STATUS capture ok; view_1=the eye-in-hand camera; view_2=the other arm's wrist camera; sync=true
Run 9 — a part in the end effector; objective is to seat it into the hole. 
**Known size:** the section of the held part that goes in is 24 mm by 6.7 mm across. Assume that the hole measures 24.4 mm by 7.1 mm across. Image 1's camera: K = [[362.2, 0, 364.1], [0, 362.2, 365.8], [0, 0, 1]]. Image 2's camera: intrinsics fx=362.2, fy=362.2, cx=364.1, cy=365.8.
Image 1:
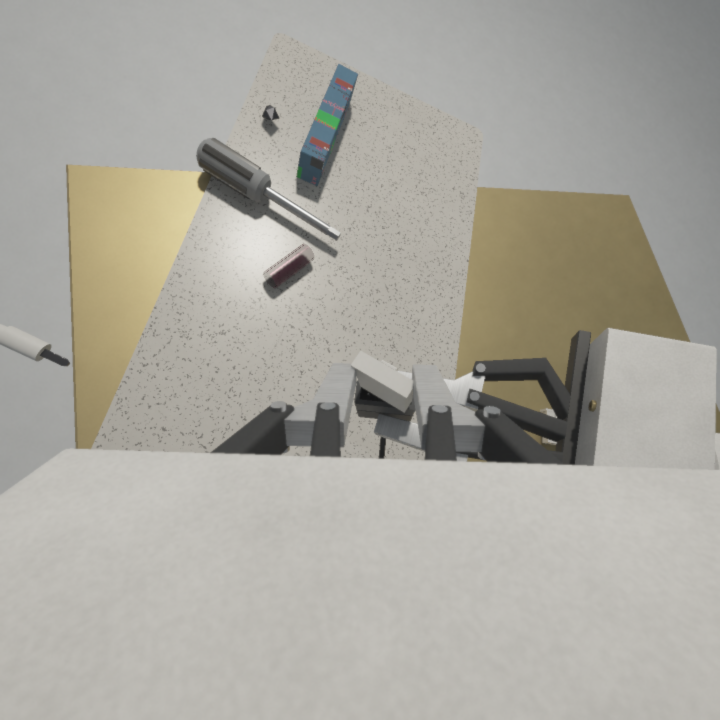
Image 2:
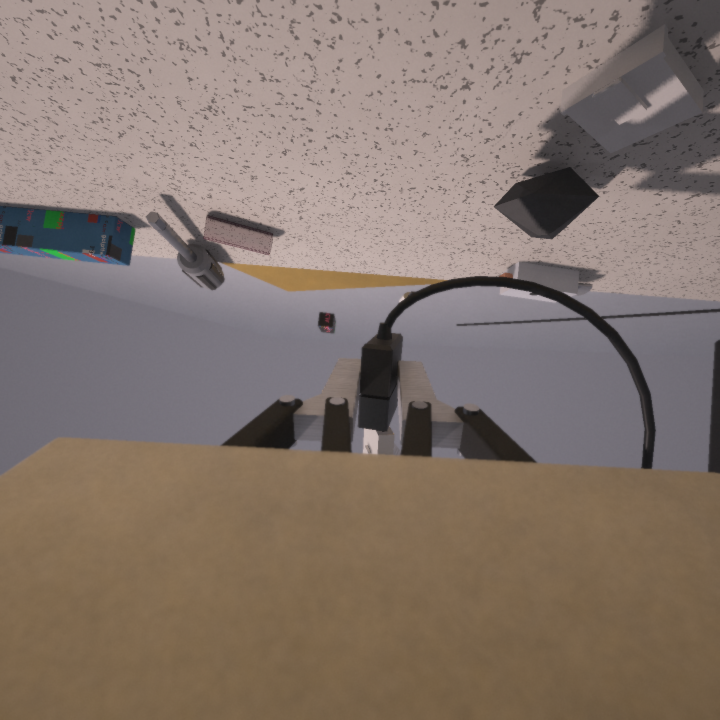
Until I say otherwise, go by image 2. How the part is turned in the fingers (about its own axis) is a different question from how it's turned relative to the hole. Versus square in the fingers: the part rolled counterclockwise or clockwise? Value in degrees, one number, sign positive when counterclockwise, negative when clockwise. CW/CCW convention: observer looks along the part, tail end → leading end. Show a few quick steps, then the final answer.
Across its leading end, its midline runs from [371, 421] to [386, 420]
Square in the fingers, that would run from [371, 419] to [386, 422]
So it's rolled about 31° clockwise
Final answer: -31
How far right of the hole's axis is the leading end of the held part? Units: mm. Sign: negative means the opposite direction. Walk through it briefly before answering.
Leading end at [378, 420], hole at [379, 415]
Gap along the axis ≈ 2.5 mm
Pushed straight in, it lands at [379, 415]
Its miss has a component of 0.2 px right
Scale that way ≈ 2.35 px/mm
Offset = 0.2 / 2.35 = 0.1 mm
Final answer: 0.1
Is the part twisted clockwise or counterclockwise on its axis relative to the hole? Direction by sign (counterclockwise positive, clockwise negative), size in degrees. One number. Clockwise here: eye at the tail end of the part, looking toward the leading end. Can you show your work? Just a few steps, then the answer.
Across its leading end, its midline runs from [371, 421] to [386, 420]
Matched to the hole, that would run from [371, 419] to [386, 421]
So it's rolled about 26° clockwise
Final answer: -26
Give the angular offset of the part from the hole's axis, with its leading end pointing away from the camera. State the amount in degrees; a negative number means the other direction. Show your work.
Leading end at [378, 420]
10 mm back along its center line: [377, 441]
If it were straight, that would be at [377, 441]
The difference has a component of 0.5 px away from the camera
At about 1.08 px/mm, that's 0.5 / 1.08 = 0.5 mm
Its tail end leans asin(0.5 / 10) = 3° that way, so its leading end points towards the camera
Final answer: -3
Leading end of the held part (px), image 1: [385, 393]
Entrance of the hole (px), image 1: [386, 394]
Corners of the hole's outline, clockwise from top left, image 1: [361, 384], [412, 389], [411, 404], [359, 399]
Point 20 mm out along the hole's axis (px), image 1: [386, 382]
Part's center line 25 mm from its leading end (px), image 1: [383, 377]
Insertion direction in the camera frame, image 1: [0.04, 0.33, 0.94]
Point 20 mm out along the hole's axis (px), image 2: [376, 457]
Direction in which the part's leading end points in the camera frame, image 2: [0.04, -0.95, -0.32]
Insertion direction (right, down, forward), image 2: [0.05, -0.96, -0.27]
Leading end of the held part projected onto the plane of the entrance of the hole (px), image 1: [385, 394]
